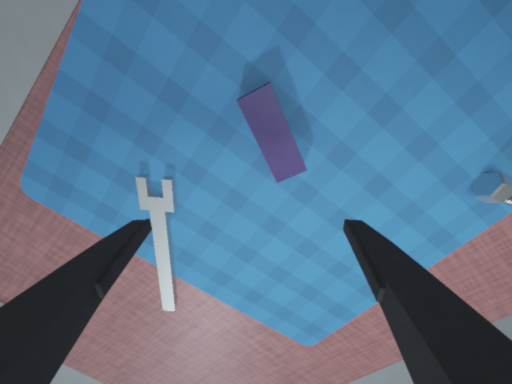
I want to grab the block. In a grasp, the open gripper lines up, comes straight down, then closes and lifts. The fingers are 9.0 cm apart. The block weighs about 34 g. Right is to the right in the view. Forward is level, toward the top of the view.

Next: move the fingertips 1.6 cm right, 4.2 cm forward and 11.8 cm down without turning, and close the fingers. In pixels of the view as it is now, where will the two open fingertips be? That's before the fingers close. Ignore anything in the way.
(220, 101) and (331, 98)

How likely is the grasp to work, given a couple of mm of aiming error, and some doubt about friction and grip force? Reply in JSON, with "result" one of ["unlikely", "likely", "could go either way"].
{"result": "likely"}
